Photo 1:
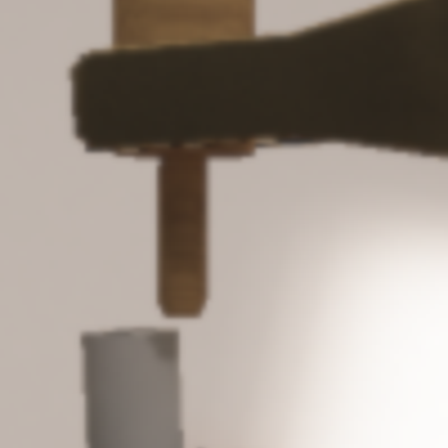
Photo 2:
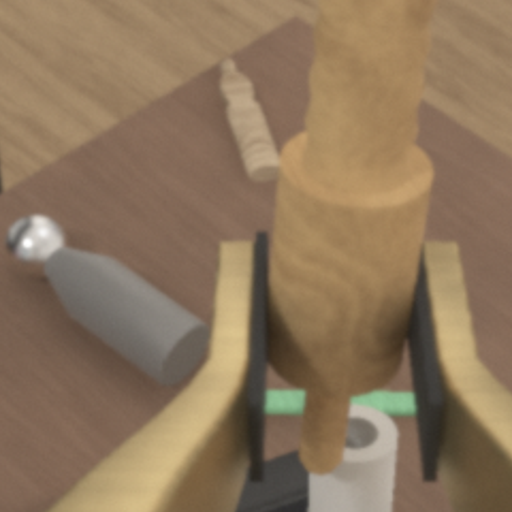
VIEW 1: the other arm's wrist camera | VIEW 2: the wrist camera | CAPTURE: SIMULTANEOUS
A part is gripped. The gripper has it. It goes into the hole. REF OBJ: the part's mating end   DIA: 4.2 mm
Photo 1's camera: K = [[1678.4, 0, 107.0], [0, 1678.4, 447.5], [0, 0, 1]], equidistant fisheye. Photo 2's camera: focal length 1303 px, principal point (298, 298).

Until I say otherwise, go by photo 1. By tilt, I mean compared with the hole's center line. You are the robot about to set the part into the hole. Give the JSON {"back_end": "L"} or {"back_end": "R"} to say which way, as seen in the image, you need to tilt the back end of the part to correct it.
{"back_end": "L"}
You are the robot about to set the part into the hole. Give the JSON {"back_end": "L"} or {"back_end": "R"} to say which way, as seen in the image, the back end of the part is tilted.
{"back_end": "R"}
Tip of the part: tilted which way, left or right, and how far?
3° to the left
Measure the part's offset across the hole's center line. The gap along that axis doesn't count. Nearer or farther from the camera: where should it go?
farther
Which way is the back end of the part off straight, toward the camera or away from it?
Away from the camera, by 3°.
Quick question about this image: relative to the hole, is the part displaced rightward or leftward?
It's displaced rightward.
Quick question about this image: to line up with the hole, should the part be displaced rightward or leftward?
It should be displaced leftward.
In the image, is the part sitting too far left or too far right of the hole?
Right
